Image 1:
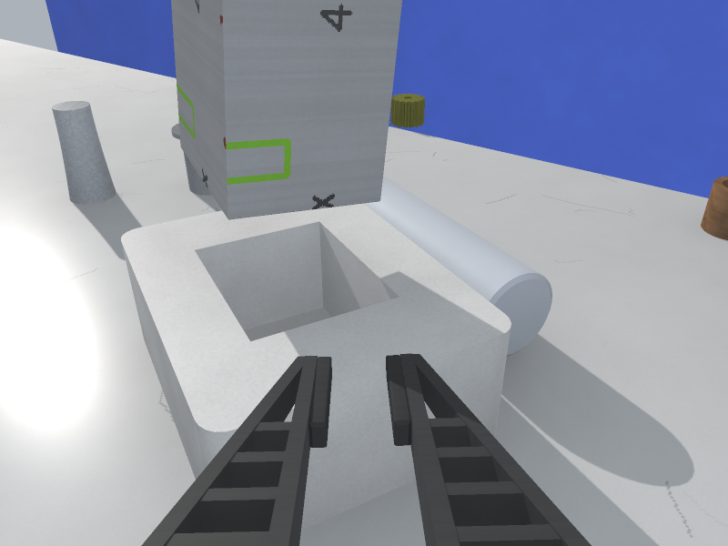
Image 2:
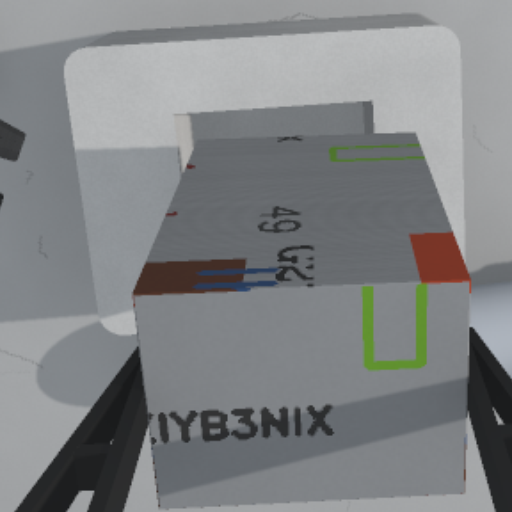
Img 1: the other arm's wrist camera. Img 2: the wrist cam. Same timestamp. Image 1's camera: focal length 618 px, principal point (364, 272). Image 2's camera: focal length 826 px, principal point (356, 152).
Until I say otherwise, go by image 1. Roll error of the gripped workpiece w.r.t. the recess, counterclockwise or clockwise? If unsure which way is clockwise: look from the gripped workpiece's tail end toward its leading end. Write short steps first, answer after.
Across its leading end, its midline runs from (201, 179) to (340, 167)
Matched to the recess, that would run from (202, 180) to (339, 166)
So it's rolled about 2° clockwise
Answer: clockwise
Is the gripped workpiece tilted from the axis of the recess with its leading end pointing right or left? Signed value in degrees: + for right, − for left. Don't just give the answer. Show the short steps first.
Leading end at (274, 173)
30 mm back along its center line: (276, 50)
If it were straight, that would be at (263, 50)
The difference has a component of 12.1 px right
At about 4.38 px/mm, that's 12.1 / 4.38 = 2.8 mm
Its tail end leans asin(2.8 / 30) = 5° that way, so its leading end points left
Answer: -5
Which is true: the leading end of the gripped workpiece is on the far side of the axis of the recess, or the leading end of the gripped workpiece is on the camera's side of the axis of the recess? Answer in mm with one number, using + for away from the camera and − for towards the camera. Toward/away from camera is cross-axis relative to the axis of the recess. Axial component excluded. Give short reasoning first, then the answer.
Image 1: leading end at (274, 173), recess at (290, 271)
Image 2: leading end at (310, 214), recess at (279, 183)
Let g be the gap along the axis, d the offset away from image 1's camera, and s the offset to the right in image 1
s ≈ -2.1 mm
In image 1 it looks 25.4 mm out along the axis: 0.86 g + 0.51 d = 25.4
In image 2 it looks 7.0 mm across the axis (right is positive): 0.97 d - 0.22 s = 7.0
Solving: g = 25.5 mm, d = 6.7 mm
Answer: 6.7
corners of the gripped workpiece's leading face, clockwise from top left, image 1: (180, 147), (307, 139), (380, 201), (228, 220)
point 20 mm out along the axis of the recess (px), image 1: (285, 203)
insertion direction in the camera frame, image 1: [0.00, 0.86, 0.51]
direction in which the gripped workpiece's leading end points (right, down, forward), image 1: [-0.09, 0.86, 0.50]
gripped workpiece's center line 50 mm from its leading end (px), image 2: (308, 336)
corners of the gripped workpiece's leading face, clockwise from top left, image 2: (197, 139), (415, 131), (414, 284), (211, 292)
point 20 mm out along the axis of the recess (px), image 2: (279, 208)
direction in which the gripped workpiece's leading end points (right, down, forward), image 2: [-0.05, -0.33, 0.94]
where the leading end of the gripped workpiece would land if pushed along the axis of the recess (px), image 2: (307, 182)
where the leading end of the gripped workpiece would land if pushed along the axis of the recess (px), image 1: (281, 260)
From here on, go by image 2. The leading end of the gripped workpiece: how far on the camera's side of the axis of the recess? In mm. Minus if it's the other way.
0.1
